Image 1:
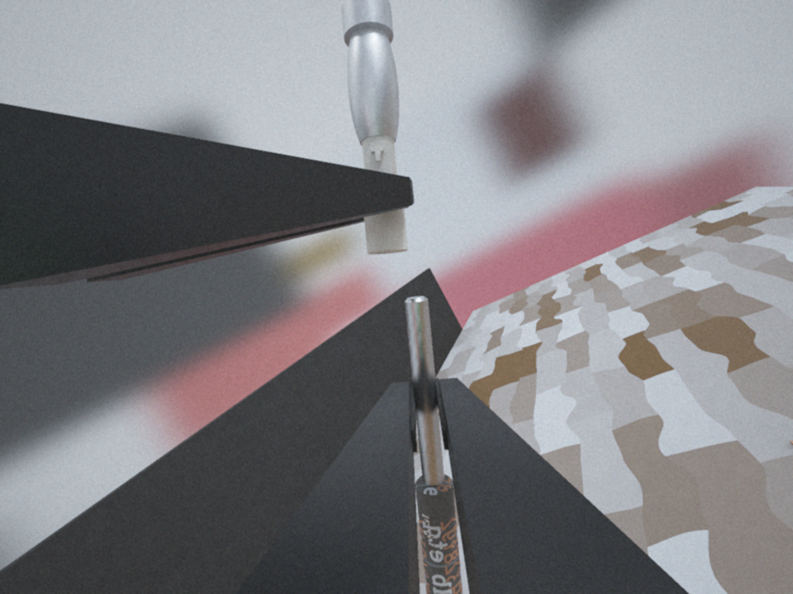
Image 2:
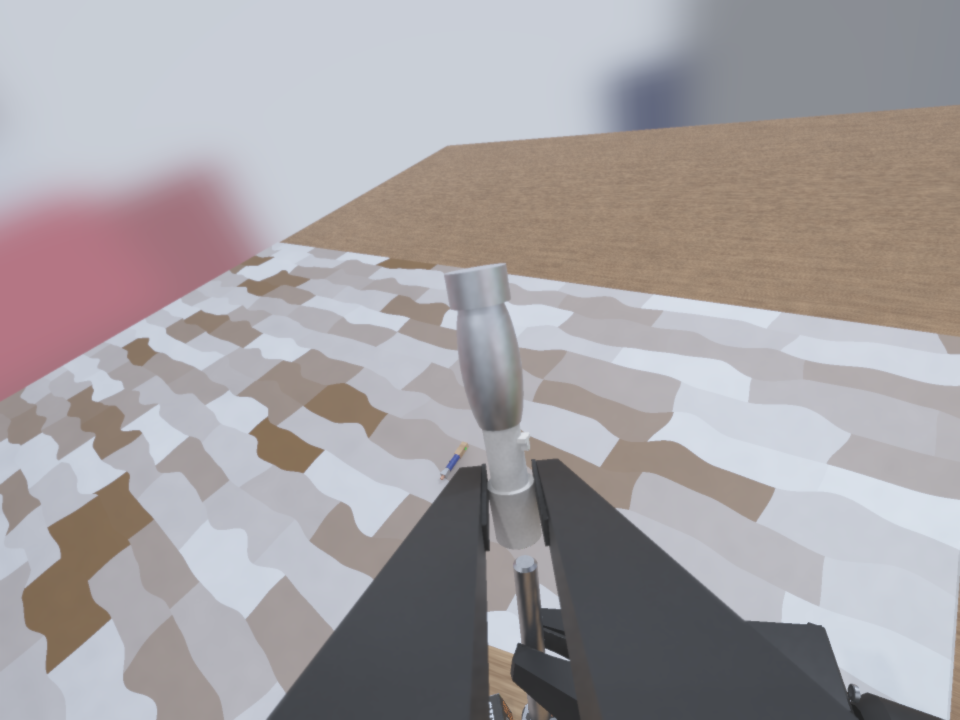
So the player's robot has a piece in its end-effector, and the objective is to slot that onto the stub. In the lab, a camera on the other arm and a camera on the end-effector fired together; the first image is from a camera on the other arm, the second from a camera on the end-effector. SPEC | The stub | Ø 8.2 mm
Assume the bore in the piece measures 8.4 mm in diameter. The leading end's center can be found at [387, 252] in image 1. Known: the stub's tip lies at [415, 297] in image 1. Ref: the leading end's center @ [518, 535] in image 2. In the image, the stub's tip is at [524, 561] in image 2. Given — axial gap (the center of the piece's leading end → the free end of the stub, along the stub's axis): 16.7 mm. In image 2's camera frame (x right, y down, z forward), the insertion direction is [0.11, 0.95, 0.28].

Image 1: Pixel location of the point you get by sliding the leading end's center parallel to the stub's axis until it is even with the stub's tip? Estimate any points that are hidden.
[392, 300]
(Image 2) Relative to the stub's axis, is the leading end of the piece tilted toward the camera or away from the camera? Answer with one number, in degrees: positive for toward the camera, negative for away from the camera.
2
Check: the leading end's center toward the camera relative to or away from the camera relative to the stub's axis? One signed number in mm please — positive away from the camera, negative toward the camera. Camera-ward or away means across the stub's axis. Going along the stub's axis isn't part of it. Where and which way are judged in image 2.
-8
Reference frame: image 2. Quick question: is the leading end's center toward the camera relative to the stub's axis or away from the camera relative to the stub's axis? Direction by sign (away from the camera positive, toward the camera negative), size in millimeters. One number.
-8
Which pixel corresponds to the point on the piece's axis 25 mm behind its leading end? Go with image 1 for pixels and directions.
[381, 178]
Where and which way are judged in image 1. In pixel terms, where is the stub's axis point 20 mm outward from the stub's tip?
[410, 240]
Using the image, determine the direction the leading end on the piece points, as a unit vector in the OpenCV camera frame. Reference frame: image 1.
[0.09, 1.00, 0.04]
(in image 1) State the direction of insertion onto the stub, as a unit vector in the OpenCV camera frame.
[0.10, 0.99, 0.11]
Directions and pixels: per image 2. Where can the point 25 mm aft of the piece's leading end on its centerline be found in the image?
[506, 461]
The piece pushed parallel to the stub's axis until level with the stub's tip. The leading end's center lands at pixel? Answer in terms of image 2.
[523, 580]
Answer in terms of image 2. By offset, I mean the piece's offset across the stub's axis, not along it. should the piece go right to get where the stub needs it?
yes
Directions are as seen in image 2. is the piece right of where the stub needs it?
no
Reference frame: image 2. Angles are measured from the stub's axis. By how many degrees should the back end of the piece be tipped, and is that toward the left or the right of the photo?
3°, toward the right.
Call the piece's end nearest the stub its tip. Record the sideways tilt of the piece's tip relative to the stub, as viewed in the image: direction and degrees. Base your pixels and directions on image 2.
Right, 3°
